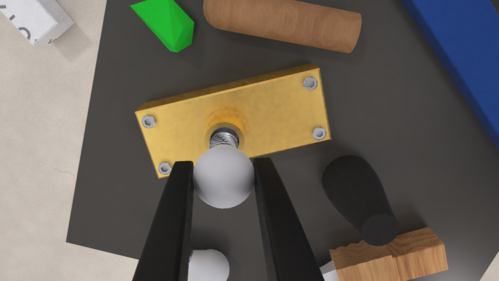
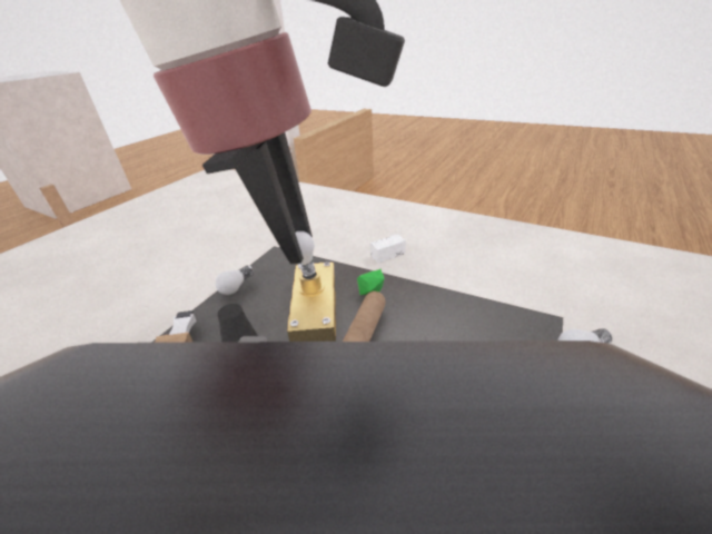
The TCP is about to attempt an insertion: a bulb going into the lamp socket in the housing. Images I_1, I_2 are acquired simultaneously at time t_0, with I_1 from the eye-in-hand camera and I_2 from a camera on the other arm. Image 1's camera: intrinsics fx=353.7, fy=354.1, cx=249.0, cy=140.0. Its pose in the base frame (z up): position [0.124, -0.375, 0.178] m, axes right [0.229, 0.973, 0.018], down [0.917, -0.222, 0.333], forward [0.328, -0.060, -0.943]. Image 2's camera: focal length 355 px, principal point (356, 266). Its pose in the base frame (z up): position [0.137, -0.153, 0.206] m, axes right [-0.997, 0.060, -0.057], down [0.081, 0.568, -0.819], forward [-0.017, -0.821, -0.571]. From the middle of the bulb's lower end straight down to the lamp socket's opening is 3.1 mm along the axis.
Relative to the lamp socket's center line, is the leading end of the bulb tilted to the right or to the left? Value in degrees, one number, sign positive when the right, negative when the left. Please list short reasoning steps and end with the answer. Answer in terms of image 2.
Leading end at (309, 271)
30 mm back along its center line: (298, 241)
If it were straight, that would be at (303, 240)
The difference has a component of 5.1 px to the left
At about 1.3 px/mm, that's 5.1 / 1.3 = 3.9 mm
Its tail end leans asin(3.9 / 30) = 7° that way, so its leading end points to the right
Answer: 7

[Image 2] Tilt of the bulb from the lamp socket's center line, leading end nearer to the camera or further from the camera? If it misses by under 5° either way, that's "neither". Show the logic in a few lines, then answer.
Leading end at (309, 271)
30 mm back along its center line: (298, 241)
If it were straight, that would be at (303, 240)
The difference has a component of 0.1 px nearer to the camera
At about 0.64 px/mm, that's 0.1 / 0.64 = 0.2 mm
Its tail end leans asin(0.2 / 30) = 0° that way
Answer: neither

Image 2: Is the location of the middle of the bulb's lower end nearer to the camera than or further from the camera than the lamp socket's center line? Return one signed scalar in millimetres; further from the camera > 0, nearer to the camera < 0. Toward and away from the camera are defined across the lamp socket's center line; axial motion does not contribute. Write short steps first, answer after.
Image 2: leading end at (309, 271), lamp socket at (309, 274)
Image 1: leading end at (223, 144), lamp socket at (224, 141)
Let g be the gap along the axis, d the offset away from image 2's camera, and s the offset to the right in image 2
s ≈ 0.0 mm
In image 2 it looks 2.6 mm out along the axis: 0.82 g + 0.58 d = 2.6
In image 1 it looks -0.2 mm across the axis (right is positive): -0.86 d - 0.51 s = -0.2
Solving: g = 3.0 mm, d = 0.2 mm
Answer: 0.2

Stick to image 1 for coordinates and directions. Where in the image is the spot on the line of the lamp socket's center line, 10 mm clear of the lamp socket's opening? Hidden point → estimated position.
(223, 149)

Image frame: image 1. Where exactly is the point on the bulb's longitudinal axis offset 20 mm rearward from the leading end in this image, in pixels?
(223, 168)

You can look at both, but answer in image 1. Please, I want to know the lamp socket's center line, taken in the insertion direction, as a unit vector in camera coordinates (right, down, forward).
[-0.02, -0.33, 0.94]

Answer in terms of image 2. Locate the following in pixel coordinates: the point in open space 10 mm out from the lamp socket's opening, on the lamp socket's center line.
(307, 264)

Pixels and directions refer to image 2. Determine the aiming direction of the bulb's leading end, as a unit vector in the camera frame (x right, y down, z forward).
[0.18, 0.79, 0.59]

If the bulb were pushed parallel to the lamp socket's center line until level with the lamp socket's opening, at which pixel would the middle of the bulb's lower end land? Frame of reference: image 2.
(309, 274)

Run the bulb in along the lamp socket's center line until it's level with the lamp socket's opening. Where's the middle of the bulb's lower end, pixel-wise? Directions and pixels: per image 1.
(224, 141)

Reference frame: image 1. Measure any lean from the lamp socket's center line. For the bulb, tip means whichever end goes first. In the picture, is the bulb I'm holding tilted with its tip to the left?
Yes
